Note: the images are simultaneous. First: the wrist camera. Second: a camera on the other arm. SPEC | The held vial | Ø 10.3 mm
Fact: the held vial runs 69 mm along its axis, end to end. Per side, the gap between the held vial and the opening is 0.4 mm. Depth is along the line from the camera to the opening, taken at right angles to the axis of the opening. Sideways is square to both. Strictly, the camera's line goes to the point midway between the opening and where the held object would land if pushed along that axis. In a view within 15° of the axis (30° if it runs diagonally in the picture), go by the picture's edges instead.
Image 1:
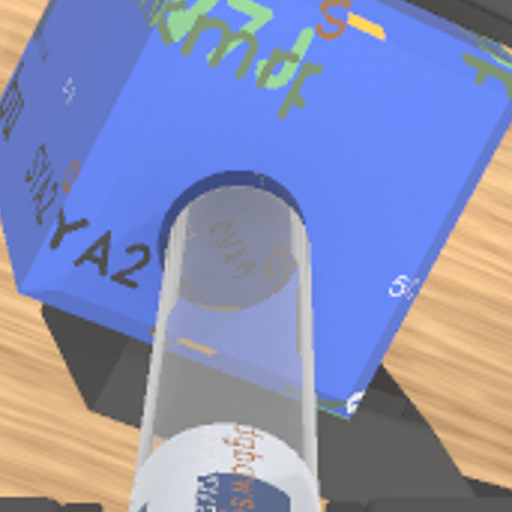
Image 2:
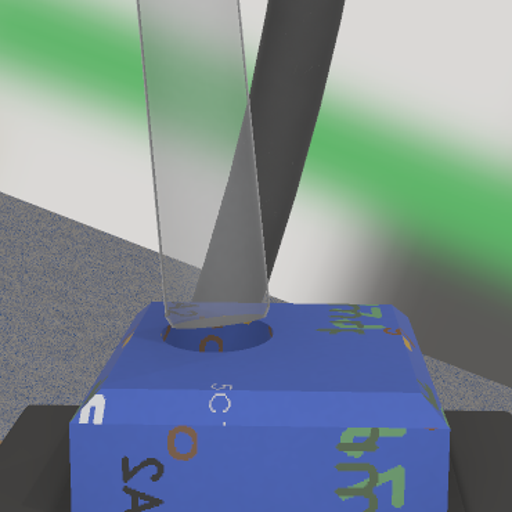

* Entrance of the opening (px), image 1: (232, 241)
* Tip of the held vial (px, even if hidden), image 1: (238, 246)
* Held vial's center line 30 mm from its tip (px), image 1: (227, 466)
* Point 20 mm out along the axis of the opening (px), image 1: (298, 367)
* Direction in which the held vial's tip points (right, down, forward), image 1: [0.01, -0.26, 0.97]
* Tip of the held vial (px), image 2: (219, 321)
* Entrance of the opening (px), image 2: (217, 332)
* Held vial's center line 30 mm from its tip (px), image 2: (190, 20)
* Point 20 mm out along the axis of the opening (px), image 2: (216, 129)
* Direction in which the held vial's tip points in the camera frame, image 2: [0.10, 0.99, -0.07]
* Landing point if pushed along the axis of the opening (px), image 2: (219, 333)
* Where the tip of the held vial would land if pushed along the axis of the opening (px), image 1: (235, 239)

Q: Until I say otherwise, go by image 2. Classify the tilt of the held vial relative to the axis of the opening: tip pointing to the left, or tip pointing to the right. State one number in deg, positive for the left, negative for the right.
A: -5.3

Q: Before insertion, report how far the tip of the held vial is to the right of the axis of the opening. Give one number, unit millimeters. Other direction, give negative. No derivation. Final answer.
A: +0.2

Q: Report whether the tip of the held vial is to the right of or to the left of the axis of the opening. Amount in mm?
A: Right, 0.2 mm

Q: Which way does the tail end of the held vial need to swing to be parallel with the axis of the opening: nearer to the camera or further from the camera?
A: Nearer
